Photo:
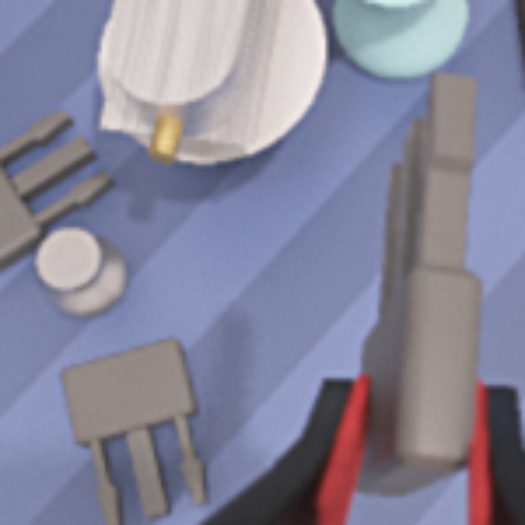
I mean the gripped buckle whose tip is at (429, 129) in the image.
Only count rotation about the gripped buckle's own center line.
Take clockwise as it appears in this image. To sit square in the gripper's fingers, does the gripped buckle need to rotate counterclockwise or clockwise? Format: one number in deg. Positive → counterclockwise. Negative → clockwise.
+14
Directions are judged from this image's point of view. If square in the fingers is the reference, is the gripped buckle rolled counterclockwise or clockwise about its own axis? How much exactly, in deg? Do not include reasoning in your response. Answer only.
14° clockwise
